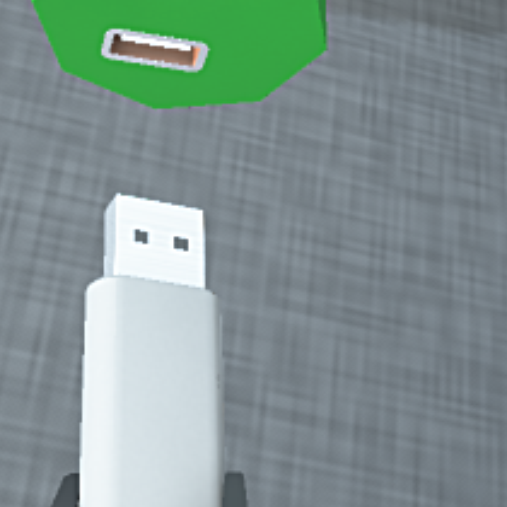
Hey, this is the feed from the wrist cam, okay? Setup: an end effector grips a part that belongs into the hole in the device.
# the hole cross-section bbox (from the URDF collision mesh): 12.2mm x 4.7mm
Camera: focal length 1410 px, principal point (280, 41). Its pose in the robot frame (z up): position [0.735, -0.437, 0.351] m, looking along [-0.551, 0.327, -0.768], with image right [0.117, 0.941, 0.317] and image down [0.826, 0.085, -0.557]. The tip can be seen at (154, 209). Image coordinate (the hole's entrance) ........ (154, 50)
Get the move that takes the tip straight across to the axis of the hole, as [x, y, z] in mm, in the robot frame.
[-0.3, -1.8, 0.3]

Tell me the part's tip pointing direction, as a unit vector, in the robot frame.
[-1.00, 0.08, -0.03]

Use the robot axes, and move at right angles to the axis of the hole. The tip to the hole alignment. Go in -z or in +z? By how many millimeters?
+z, 0.3 mm

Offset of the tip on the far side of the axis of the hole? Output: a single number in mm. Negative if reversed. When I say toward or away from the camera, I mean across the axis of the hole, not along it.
0.6

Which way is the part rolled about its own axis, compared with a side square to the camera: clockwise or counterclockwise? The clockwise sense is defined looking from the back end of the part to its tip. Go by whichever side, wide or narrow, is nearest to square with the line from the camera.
Clockwise

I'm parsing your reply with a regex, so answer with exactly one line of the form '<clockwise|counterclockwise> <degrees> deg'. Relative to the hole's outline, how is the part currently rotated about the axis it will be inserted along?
clockwise 11 deg

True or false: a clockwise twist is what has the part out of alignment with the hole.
True

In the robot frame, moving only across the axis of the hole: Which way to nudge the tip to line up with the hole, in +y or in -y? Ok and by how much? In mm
-y, 1.8 mm

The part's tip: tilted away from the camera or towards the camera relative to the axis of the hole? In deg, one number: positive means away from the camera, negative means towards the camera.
-1

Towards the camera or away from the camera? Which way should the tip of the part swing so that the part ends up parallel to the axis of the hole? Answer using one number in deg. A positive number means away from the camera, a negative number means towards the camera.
1
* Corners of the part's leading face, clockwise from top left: (117, 192), (204, 209), (191, 225), (104, 209)
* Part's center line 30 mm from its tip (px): (154, 433)
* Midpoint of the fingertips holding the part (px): (156, 491)
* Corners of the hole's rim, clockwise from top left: (114, 33), (201, 47), (194, 67), (108, 53)
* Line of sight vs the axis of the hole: 53°
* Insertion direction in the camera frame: [0.01, -0.79, 0.61]
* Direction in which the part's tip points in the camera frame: [-0.05, -0.80, 0.60]
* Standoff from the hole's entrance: 25.2 mm
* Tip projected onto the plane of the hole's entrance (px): (166, 54)
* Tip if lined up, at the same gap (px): (142, 205)
